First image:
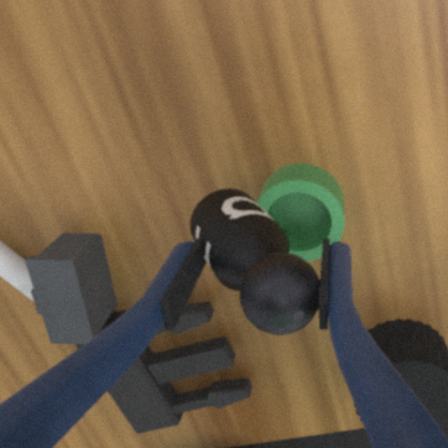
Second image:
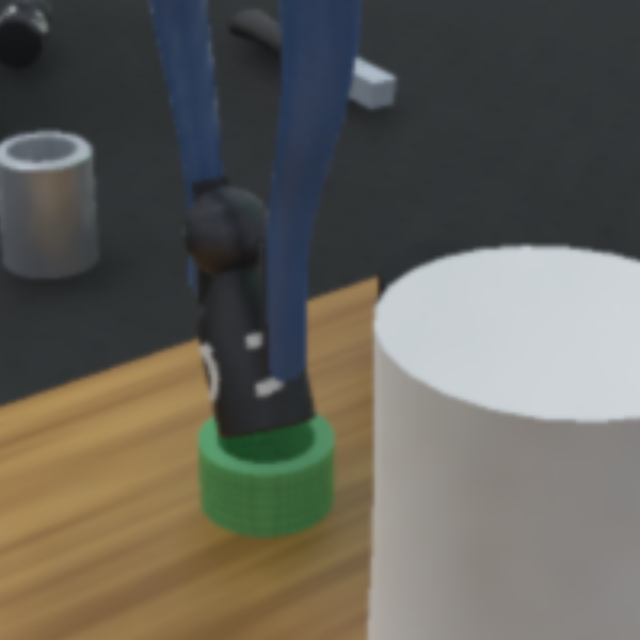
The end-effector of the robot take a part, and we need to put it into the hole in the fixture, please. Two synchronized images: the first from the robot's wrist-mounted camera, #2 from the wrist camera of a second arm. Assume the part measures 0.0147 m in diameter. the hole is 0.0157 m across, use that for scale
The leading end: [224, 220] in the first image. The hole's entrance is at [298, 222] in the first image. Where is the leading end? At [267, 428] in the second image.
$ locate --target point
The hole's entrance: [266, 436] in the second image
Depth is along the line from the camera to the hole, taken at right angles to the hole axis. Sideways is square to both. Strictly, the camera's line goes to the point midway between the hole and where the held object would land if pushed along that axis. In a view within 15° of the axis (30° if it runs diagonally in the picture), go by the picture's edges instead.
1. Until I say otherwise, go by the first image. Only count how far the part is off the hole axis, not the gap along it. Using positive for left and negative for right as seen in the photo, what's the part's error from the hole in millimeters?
+15.7 mm
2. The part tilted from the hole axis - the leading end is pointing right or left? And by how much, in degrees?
left, 29°
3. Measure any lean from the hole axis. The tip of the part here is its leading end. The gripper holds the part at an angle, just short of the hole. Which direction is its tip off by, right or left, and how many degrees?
Left, 29 degrees
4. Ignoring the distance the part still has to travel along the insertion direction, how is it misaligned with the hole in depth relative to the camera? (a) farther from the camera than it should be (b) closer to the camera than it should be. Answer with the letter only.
b
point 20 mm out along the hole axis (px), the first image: [290, 268]
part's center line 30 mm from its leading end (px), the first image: [283, 295]
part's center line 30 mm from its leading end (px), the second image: [227, 227]
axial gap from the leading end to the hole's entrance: 11.3 mm
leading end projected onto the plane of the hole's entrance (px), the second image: [268, 493]
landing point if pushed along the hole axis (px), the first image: [235, 198]
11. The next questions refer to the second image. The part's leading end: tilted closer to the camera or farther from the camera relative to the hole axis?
closer
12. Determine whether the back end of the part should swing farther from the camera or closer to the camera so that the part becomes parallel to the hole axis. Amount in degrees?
closer, 28°
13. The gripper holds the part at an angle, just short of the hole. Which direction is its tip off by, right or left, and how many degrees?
Right, 11 degrees
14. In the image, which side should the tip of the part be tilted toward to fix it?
Left
